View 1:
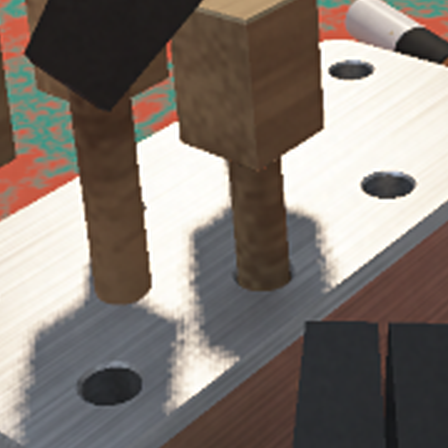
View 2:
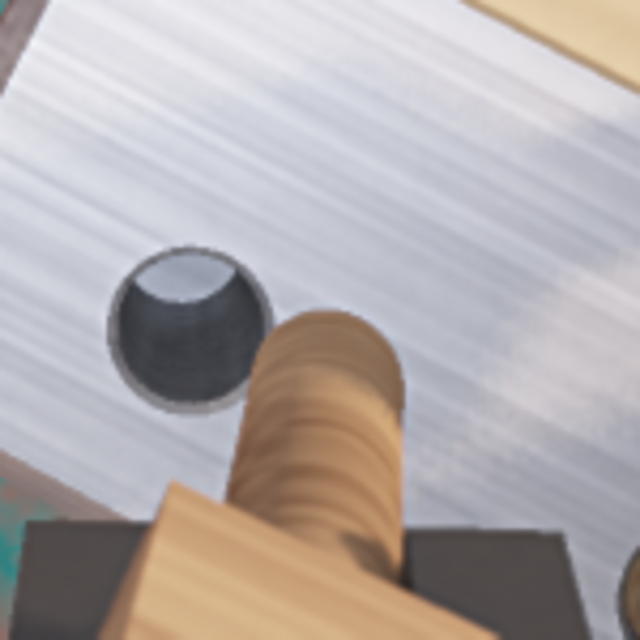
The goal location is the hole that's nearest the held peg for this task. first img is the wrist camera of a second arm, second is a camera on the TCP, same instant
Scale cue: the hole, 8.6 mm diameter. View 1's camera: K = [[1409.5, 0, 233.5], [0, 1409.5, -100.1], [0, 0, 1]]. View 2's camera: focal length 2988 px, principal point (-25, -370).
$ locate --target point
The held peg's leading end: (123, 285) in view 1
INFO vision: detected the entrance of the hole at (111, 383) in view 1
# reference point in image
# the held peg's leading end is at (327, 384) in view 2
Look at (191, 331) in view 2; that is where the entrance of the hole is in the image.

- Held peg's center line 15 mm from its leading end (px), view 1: (112, 198)
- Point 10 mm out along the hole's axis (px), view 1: (103, 321)
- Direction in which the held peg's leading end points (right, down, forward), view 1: [0.07, 0.91, 0.41]
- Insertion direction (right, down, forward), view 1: [0.08, 0.95, 0.31]
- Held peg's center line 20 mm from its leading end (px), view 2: (315, 488)
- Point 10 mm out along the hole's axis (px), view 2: (195, 367)
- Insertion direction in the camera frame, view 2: [0.05, 0.04, 1.00]
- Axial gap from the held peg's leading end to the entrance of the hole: 11 mm
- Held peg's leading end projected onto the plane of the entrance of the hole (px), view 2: (314, 343)
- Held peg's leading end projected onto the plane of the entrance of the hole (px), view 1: (131, 352)
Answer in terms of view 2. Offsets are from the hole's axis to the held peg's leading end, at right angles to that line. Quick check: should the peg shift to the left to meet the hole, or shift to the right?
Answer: It should shift to the left.
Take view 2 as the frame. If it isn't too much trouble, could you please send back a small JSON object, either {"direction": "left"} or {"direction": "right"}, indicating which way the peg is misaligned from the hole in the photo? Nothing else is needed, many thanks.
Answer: {"direction": "right"}
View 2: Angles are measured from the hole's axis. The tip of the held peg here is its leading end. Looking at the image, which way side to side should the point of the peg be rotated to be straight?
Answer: Left
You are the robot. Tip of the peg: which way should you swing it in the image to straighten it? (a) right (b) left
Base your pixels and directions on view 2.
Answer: b
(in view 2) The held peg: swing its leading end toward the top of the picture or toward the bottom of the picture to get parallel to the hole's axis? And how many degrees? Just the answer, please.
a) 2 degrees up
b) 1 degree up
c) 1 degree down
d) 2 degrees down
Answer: d
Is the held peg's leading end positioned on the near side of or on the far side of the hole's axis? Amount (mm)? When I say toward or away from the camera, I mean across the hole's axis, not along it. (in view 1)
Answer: 6 mm to the far side
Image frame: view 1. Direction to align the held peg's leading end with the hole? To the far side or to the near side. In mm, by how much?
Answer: 6 mm to the near side
